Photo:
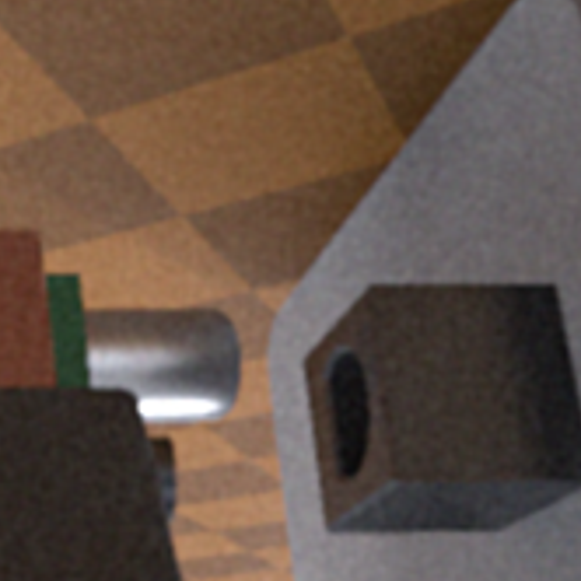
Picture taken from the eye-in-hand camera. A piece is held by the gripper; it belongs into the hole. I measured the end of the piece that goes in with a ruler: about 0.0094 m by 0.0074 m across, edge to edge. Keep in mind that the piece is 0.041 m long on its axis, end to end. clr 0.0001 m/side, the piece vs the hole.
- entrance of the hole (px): (343, 414)
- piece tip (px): (217, 363)
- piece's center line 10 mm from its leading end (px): (104, 365)
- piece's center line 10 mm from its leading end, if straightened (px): (98, 364)
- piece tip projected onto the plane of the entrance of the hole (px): (294, 363)
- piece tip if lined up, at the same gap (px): (257, 414)

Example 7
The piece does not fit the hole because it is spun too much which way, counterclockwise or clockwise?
clockwise

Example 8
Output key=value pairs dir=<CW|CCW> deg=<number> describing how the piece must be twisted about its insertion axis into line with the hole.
dir=CCW deg=7

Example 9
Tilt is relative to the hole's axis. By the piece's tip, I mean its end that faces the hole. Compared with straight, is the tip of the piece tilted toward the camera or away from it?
The tip is tilted 10° away from the camera.

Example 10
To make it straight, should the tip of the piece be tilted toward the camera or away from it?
The tip should be tilted 10° toward the camera.

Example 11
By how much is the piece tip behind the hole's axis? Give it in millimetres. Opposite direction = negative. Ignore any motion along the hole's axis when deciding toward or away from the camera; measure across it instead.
10.8

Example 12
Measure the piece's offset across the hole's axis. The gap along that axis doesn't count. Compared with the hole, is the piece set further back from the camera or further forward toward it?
Further back
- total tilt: 10 deg
